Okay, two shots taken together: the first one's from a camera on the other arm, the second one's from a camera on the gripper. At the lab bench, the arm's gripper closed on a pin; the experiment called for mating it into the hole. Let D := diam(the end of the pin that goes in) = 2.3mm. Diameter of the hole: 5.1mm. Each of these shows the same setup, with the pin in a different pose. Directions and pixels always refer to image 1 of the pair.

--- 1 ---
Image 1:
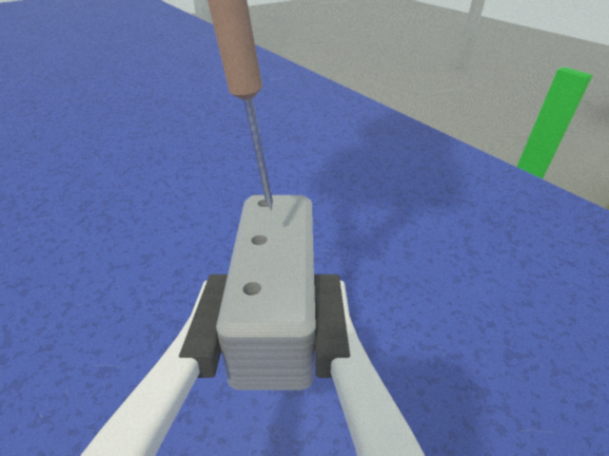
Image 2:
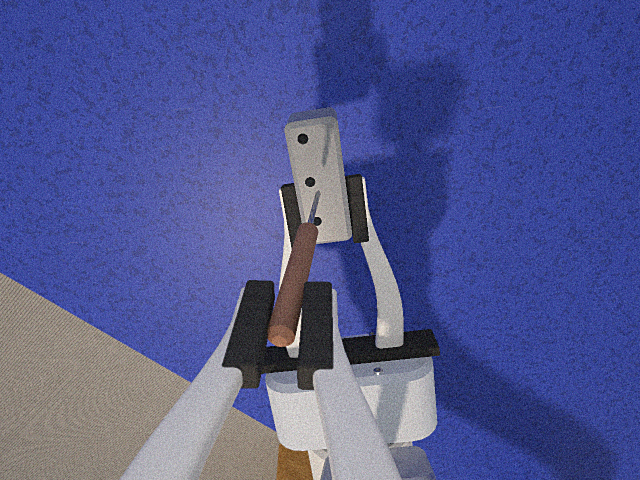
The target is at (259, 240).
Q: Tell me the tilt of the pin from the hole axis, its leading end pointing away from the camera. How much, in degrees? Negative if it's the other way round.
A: 3.0
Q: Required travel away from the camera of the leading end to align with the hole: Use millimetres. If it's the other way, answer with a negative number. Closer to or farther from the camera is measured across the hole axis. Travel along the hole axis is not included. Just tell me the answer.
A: 1.1
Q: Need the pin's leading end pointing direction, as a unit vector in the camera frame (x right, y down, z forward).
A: [0.11, 0.76, 0.64]

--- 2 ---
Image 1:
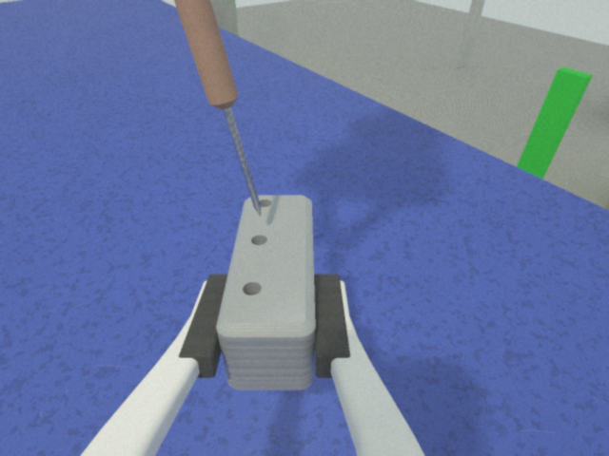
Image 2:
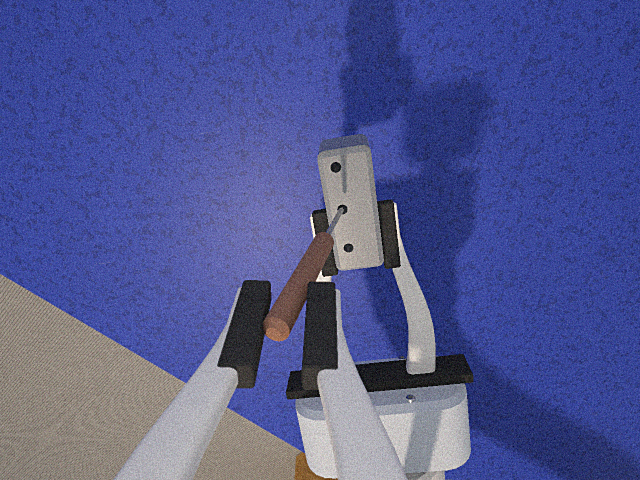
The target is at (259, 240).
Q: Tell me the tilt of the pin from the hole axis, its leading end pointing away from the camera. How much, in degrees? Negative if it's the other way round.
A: -4.1
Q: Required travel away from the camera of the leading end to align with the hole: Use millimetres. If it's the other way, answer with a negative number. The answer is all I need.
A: -3.5
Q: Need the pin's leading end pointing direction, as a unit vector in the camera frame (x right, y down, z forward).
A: [0.20, 0.81, 0.55]

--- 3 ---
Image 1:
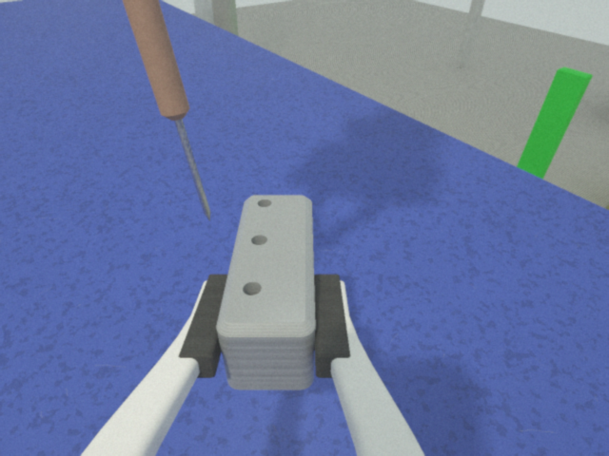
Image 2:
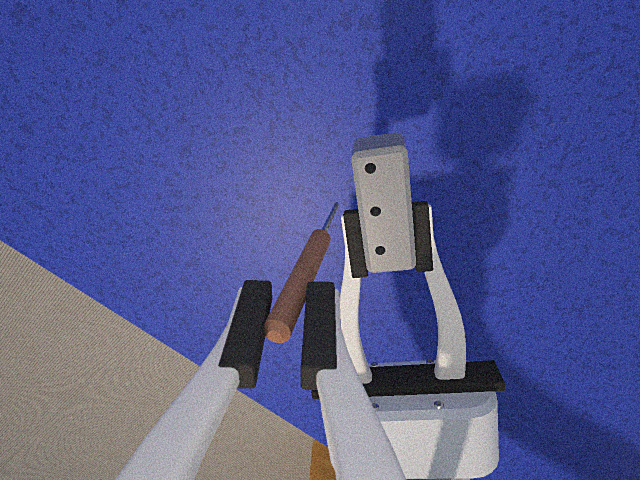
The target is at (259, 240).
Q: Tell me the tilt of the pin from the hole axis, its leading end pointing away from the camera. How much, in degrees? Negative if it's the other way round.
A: -2.8
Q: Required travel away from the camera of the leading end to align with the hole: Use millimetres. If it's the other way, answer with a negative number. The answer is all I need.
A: -11.1
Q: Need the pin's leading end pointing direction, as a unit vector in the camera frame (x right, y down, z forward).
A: [0.12, 0.81, 0.57]

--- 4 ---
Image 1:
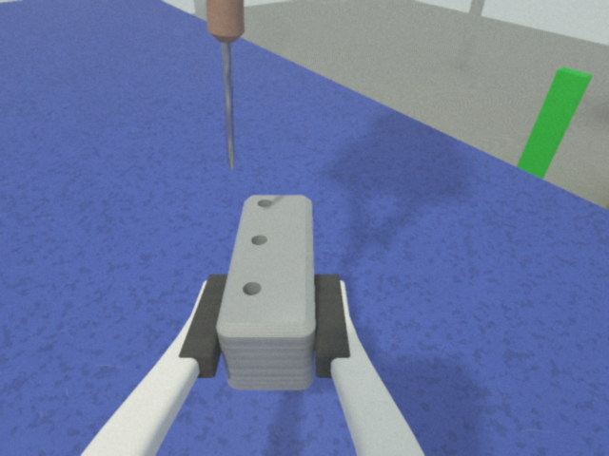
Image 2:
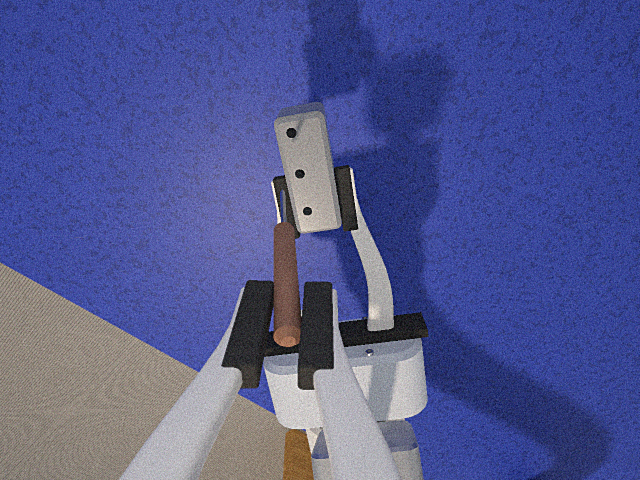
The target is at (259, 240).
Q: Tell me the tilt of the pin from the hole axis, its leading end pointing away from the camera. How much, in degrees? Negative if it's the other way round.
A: 5.5
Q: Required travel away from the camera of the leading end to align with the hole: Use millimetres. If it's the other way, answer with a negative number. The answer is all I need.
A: -3.0
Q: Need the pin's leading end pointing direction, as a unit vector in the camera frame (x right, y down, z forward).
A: [-0.09, 0.75, 0.66]
